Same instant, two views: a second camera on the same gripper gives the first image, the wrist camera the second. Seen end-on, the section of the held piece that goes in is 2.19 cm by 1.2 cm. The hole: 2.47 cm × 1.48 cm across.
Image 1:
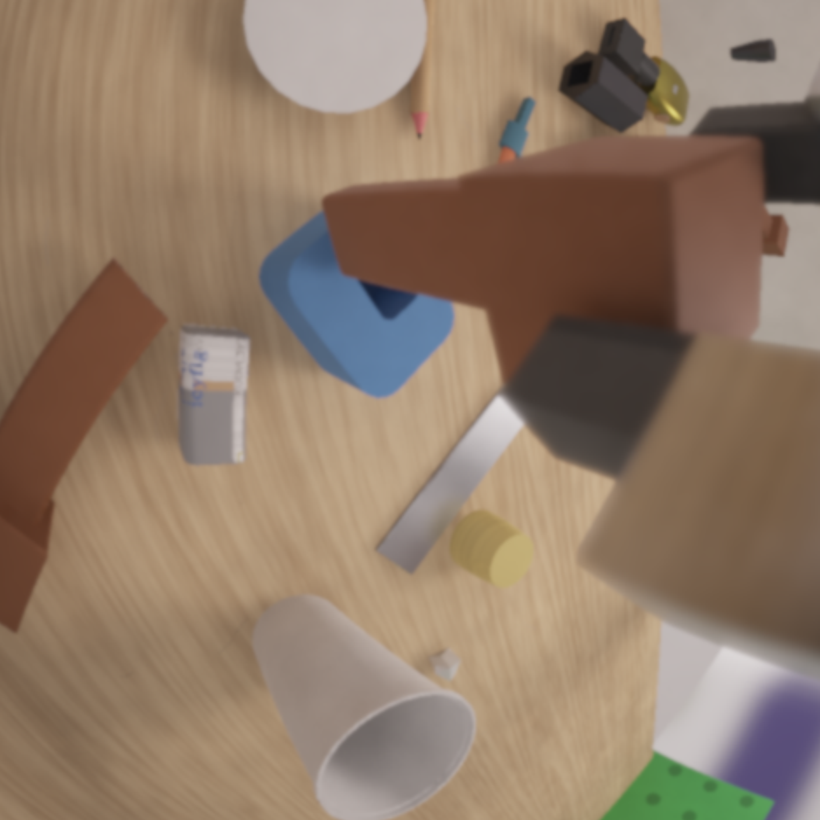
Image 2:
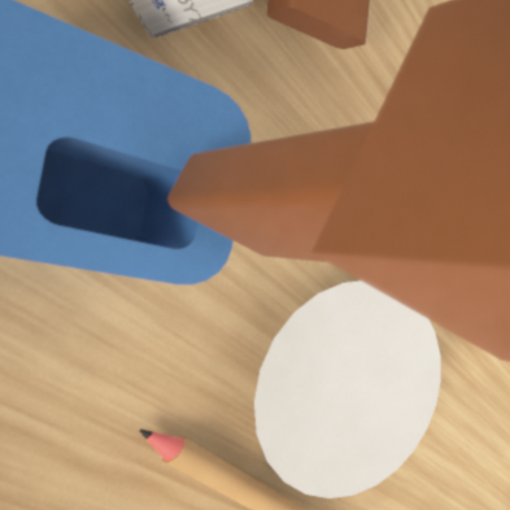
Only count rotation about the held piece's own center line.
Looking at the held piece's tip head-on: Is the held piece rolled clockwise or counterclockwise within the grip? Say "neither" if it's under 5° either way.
Counterclockwise
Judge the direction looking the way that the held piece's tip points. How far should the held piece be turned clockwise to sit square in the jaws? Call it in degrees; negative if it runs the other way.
-22
